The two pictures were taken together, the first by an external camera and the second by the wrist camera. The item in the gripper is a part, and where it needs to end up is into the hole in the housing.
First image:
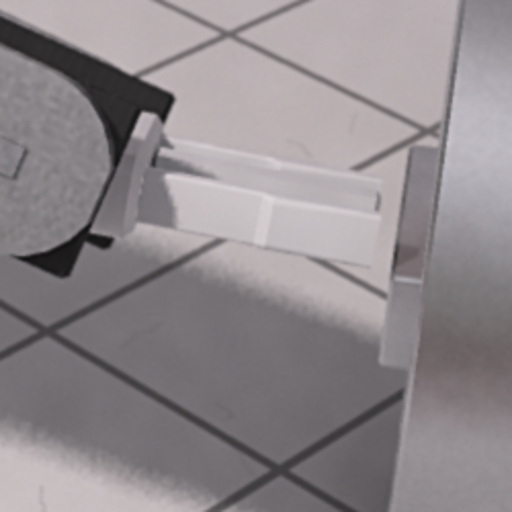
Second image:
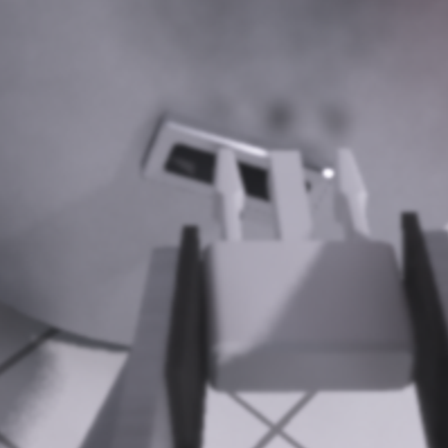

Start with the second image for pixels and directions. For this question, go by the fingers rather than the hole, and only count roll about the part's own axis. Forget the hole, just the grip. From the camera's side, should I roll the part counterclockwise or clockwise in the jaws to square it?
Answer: counterclockwise
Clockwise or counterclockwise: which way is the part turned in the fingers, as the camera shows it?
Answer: clockwise
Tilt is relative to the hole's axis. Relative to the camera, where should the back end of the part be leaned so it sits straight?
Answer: Away from the camera
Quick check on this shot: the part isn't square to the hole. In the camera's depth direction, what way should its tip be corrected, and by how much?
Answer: Toward the camera, 3.8°
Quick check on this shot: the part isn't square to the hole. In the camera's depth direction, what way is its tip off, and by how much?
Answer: Away from the camera, 3.8°
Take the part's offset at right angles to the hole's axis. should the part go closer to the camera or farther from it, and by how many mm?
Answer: farther from the camera, 3.7 mm
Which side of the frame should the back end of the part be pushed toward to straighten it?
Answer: Left
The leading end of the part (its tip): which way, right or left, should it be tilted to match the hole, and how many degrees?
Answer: Right, 2.5°
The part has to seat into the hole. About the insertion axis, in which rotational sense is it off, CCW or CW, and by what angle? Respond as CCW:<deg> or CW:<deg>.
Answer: CCW:18.7
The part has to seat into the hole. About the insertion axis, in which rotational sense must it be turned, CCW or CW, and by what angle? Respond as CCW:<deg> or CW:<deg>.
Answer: CW:18.7
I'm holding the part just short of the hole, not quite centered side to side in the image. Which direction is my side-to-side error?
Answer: Rightward.
